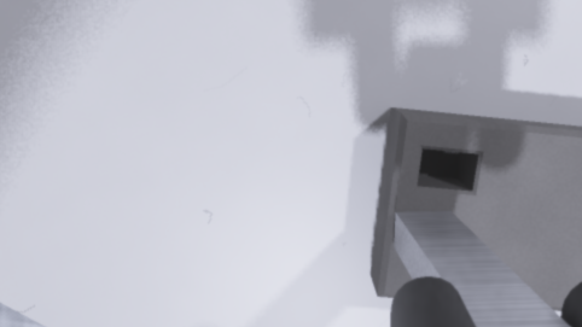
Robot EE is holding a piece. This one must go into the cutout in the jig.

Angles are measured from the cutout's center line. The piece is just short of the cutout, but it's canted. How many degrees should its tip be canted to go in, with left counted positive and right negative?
-2°
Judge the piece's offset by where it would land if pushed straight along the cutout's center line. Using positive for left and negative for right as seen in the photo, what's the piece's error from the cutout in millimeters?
+7.1 mm
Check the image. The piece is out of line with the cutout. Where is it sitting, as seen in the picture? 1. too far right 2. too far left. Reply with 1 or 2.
2
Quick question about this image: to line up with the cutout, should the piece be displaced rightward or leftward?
It should be displaced rightward.
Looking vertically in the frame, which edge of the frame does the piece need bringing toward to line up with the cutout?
The top edge
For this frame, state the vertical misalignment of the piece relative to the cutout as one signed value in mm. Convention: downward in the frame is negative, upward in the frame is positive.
-16.5 mm
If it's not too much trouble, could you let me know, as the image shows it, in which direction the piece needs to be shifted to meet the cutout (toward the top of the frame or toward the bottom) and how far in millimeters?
Toward the top of the frame, 16.5 mm
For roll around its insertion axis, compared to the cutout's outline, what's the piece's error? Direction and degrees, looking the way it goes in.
Counterclockwise 6°
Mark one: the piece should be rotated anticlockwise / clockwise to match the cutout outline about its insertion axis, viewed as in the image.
clockwise
